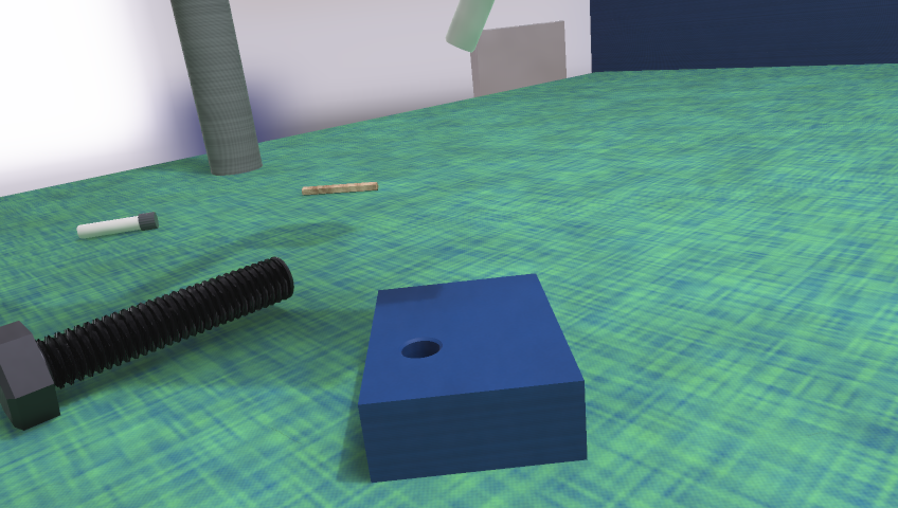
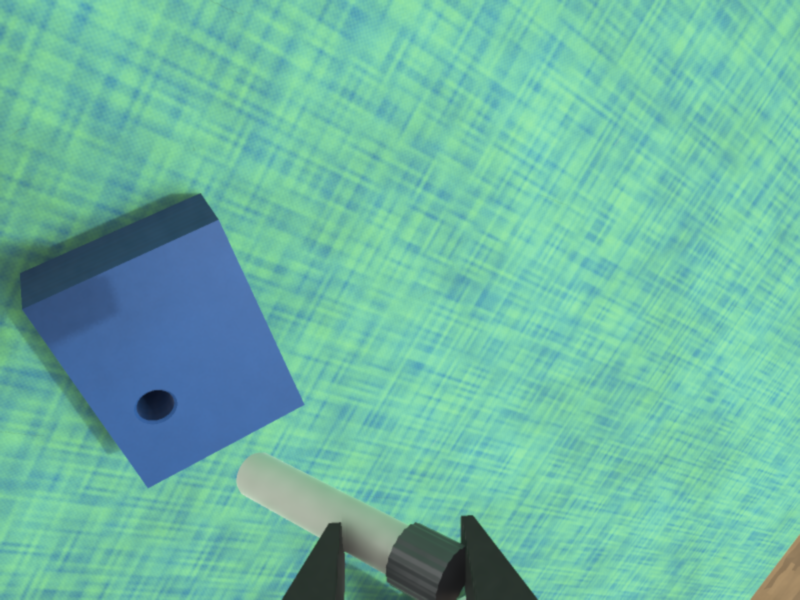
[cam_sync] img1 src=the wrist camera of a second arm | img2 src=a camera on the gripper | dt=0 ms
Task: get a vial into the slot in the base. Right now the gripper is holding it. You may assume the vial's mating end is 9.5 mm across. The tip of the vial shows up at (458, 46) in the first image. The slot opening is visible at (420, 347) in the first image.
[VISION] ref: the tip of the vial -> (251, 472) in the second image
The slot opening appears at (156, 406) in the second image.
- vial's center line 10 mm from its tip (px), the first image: (472, 13)
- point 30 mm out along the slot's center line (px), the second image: (174, 465)
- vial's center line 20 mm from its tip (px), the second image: (324, 510)
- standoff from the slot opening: 82 mm
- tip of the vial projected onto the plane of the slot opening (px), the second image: (176, 300)
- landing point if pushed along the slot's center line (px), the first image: (482, 298)
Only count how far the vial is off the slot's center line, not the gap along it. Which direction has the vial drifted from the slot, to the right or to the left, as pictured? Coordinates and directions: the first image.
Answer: It has drifted to the right.
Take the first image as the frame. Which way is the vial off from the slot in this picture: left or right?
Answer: right
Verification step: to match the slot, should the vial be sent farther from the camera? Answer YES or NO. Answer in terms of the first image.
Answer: NO
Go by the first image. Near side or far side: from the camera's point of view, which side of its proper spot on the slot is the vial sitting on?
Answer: Far side
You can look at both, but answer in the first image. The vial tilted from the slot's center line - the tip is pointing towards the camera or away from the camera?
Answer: away
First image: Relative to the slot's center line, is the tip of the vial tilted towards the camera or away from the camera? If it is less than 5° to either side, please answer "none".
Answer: away
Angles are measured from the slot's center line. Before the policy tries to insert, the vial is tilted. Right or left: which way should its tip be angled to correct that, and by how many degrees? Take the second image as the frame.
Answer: Right, 28 degrees
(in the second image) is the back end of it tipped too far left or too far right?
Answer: right
